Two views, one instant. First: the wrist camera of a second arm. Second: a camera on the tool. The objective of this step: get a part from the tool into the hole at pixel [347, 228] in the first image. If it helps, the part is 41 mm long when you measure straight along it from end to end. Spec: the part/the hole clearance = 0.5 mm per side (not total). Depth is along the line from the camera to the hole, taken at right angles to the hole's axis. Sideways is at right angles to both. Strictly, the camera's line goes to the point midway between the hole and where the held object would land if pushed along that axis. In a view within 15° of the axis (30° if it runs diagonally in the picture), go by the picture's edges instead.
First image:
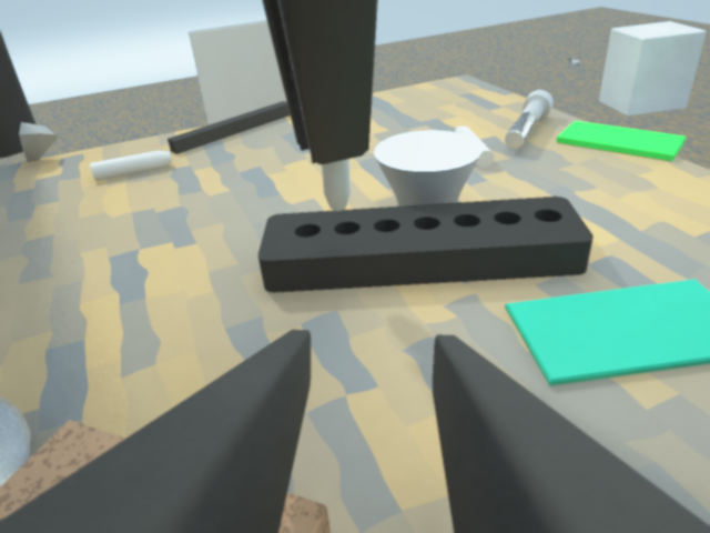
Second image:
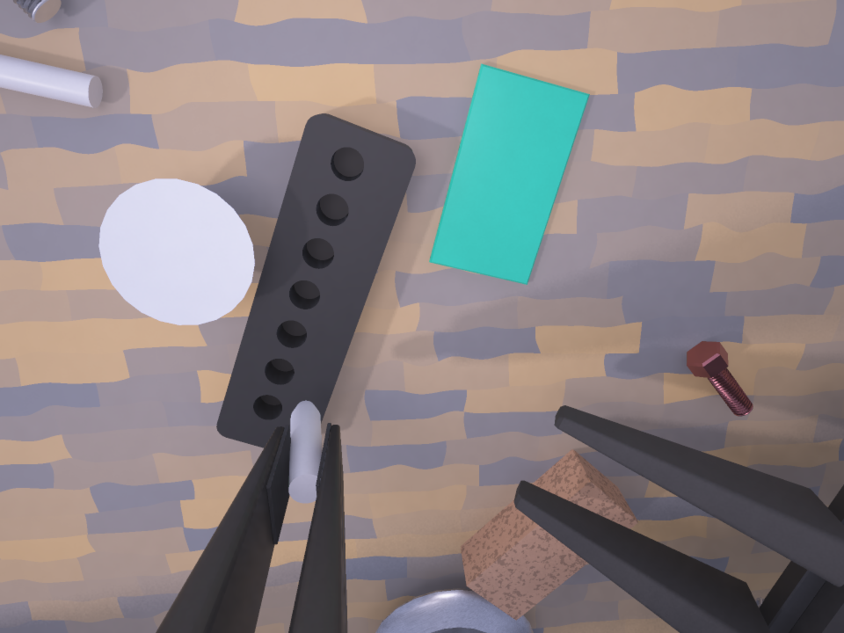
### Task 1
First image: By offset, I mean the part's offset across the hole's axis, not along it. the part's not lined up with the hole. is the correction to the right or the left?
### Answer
to the right

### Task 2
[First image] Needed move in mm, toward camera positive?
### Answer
-11.9 mm

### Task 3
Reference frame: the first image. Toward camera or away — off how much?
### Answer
11.9 mm toward the camera.

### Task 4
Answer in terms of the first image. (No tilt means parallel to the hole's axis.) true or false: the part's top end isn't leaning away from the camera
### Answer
true
